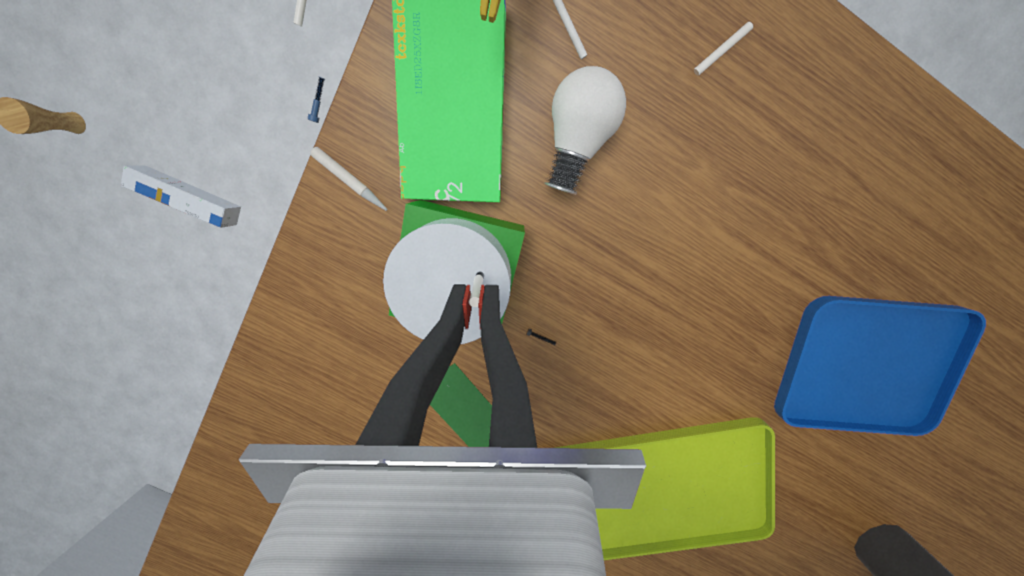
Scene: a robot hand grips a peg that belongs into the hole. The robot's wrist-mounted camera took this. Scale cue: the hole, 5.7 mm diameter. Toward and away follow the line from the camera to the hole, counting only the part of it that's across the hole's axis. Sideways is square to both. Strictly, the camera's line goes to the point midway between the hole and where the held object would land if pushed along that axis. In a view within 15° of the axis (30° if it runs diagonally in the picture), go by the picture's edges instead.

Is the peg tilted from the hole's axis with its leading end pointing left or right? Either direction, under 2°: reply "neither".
Left

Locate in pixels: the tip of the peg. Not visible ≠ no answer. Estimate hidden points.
(478,279)

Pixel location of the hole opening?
(480,275)

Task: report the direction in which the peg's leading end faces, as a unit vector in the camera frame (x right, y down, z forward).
[-0.04, -0.29, 0.96]

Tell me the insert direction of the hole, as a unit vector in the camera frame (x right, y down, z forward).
[0.02, -0.29, 0.96]

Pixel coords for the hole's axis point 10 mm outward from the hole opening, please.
(478,280)

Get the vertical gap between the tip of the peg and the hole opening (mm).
11.1 mm

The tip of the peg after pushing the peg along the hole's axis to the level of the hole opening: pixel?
(480,274)
